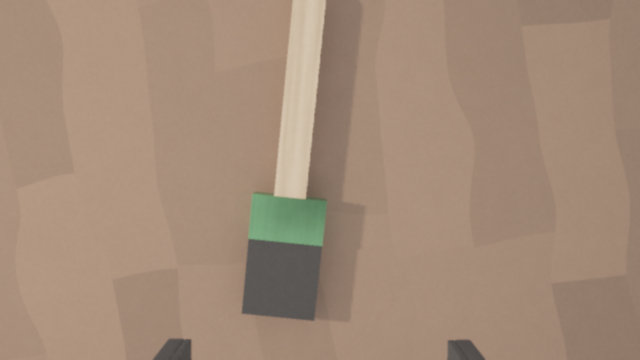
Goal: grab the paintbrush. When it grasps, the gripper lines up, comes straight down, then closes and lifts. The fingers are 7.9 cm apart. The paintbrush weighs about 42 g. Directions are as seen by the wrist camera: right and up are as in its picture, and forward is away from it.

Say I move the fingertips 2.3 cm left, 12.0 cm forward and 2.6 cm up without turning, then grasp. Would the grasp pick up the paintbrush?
Yes
